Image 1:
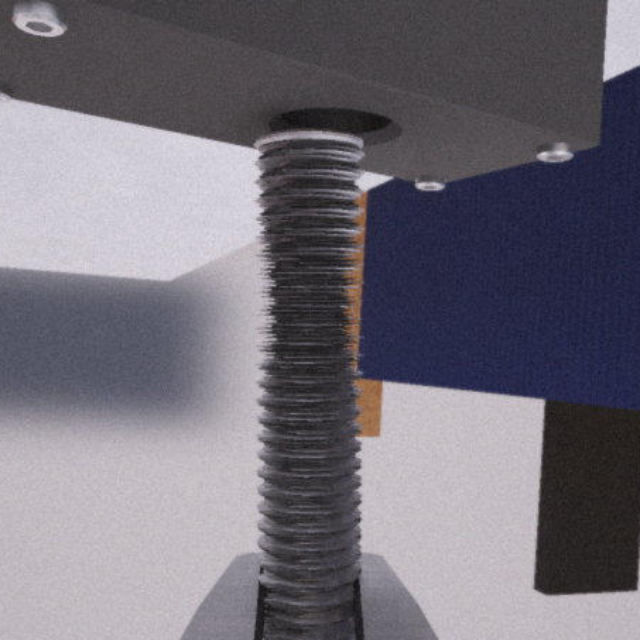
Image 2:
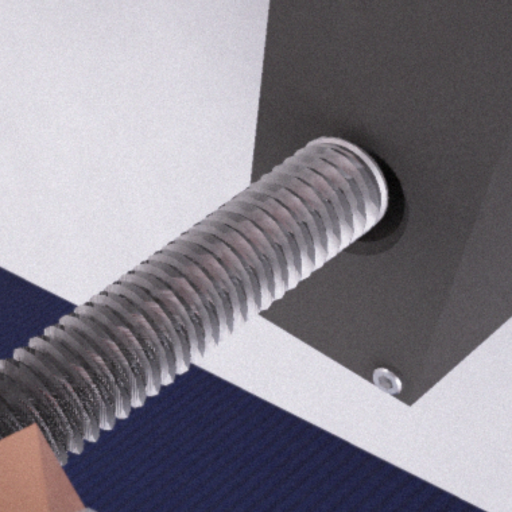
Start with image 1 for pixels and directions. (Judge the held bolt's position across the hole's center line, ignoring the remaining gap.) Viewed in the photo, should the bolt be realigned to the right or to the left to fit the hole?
Right
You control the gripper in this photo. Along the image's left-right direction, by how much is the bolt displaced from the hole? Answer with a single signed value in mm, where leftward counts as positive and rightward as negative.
+4.6 mm
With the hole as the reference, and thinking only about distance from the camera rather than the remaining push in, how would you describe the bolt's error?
Closer to the camera than the target
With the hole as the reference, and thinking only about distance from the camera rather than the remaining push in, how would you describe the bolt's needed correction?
Further from the camera
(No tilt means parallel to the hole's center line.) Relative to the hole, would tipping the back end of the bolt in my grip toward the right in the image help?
No
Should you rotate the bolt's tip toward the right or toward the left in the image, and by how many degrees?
Toward the right, 3°
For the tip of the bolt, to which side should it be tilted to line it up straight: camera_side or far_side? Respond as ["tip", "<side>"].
["tip", "far_side"]
